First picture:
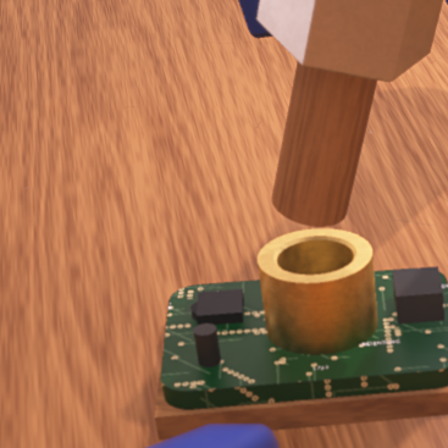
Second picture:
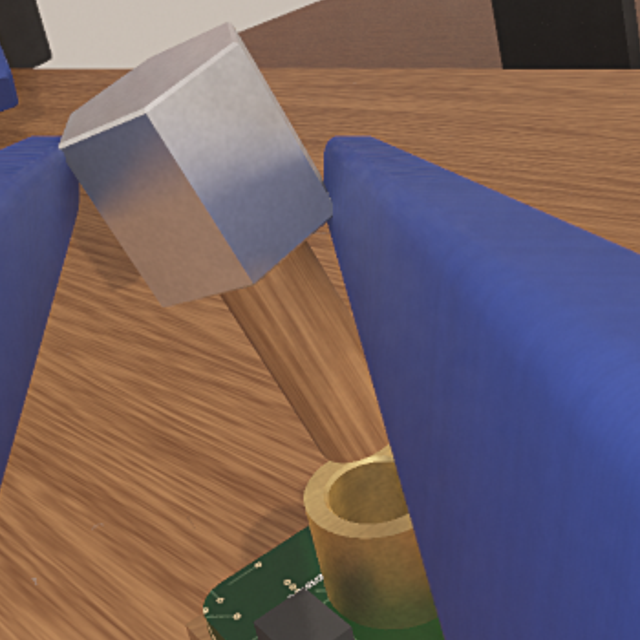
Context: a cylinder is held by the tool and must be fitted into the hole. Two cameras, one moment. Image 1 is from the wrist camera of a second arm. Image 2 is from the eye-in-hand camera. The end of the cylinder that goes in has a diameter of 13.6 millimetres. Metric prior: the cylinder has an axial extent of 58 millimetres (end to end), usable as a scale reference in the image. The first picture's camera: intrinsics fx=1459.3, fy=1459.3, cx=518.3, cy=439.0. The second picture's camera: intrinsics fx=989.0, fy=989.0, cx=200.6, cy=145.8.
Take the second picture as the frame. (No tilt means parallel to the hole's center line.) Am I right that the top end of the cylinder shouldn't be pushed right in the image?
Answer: No
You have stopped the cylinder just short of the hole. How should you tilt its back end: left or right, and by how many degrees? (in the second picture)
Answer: Right, 17°
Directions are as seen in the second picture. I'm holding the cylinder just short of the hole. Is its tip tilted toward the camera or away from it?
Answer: Away from the camera.
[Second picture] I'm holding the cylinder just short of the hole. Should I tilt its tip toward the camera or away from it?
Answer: Toward the camera.
